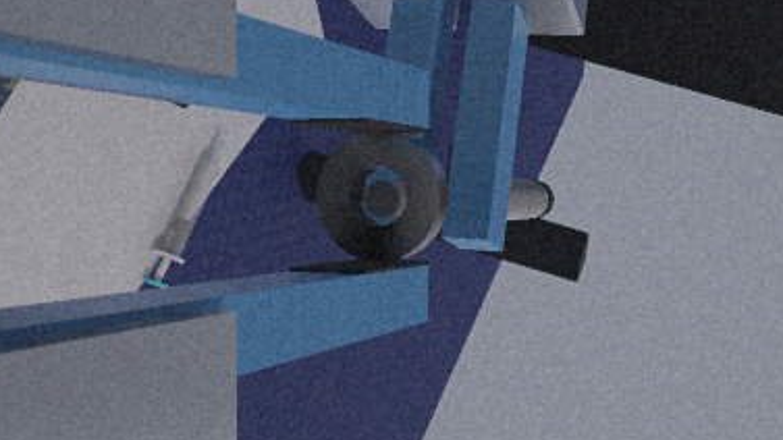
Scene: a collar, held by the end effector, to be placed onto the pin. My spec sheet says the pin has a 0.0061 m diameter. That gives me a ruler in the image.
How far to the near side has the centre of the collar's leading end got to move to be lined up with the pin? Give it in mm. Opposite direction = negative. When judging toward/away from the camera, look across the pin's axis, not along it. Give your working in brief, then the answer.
Leading end at (388, 196), pin at (381, 199)
Gap along the axis ≈ 2.7 mm
Pushed straight on, it lands at (395, 196)
Its miss has a component of 13.9 px to the near side
Scale that way ≈ 5.9 px/mm
Offset = 13.9 / 5.9 = 2.4 mm
Final answer: -2.4
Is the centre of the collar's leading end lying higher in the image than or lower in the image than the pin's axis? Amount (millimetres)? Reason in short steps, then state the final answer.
Leading end at (388, 196), pin at (381, 199)
Gap along the axis ≈ 2.7 mm
Pushed straight on, it lands at (395, 196)
Its miss has a component of 2.7 px toward the top of the picture
Scale that way ≈ 6.16 px/mm
Offset = 2.7 / 6.16 = 0.4 mm
Final answer: 0.4 mm higher
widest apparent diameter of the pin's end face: 37 px
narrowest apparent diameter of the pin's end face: 35 px
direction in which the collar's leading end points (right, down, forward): [0.17, -0.02, 0.99]
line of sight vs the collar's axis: 24°
